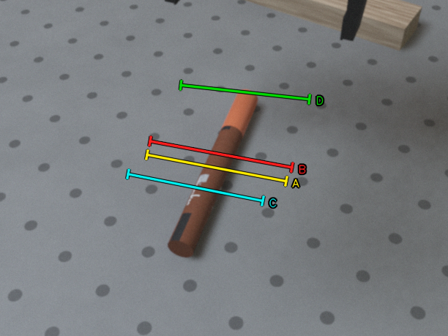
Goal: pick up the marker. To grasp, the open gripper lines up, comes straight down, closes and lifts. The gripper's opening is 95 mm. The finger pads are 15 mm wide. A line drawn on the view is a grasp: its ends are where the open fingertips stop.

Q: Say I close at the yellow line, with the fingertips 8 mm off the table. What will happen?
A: It's held firmly, and lifts cleanly.
